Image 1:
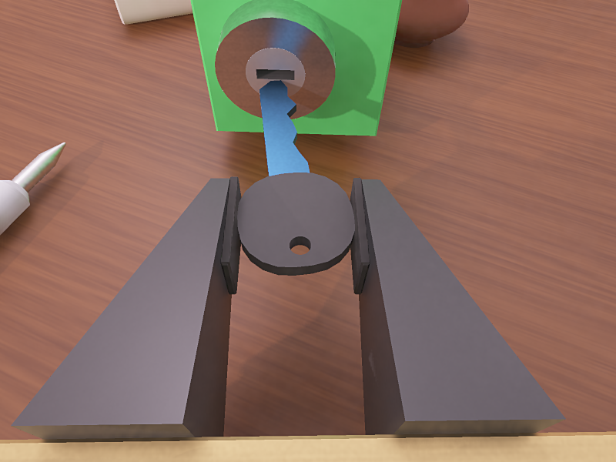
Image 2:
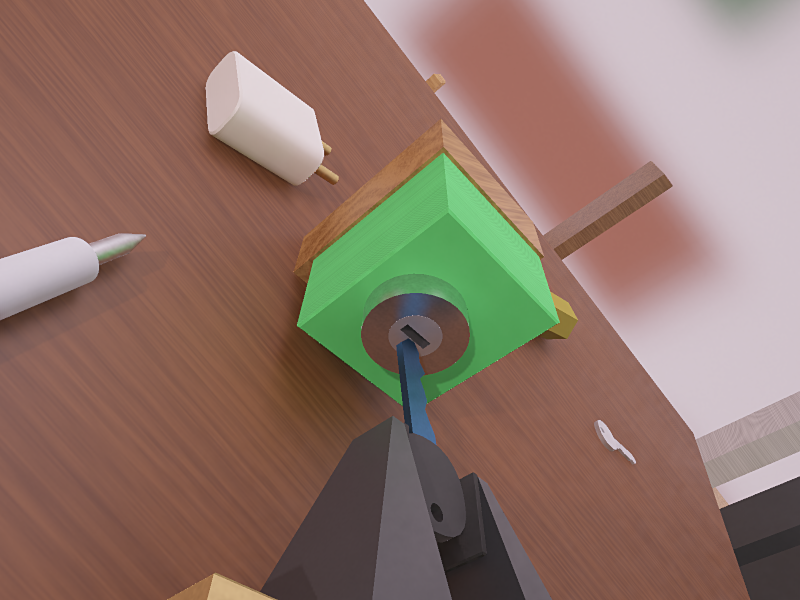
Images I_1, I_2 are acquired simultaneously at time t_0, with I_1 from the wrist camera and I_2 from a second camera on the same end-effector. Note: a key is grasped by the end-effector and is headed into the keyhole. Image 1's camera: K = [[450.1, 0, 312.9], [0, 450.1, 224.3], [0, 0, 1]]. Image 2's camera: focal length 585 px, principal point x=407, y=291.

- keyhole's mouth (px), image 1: x=275, y=74
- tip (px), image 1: x=275, y=84
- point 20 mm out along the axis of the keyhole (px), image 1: x=269, y=132
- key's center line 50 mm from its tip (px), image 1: x=301, y=256
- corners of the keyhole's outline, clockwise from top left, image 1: x=256, y=68, x=294, y=70, x=294, y=80, x=256, y=78
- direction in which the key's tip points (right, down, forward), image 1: [-0.14, -0.81, 0.57]
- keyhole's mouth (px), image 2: x=415, y=336
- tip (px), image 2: x=408, y=342
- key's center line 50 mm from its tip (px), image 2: x=432, y=522
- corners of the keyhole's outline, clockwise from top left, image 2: x=399, y=329, x=407, y=324, x=430, y=343, x=422, y=348
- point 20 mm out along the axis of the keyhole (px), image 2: x=415, y=391
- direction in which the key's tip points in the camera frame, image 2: [-0.10, -0.68, 0.73]
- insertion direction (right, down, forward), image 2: [0.01, -0.59, 0.81]
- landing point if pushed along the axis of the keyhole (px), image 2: x=408, y=341
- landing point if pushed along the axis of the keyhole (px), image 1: x=275, y=83
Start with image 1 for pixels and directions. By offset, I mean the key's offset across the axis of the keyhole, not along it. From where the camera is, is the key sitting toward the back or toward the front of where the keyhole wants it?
back
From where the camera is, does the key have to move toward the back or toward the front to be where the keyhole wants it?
front
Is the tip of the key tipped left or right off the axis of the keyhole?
left
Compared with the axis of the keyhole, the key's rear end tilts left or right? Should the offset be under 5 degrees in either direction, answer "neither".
right
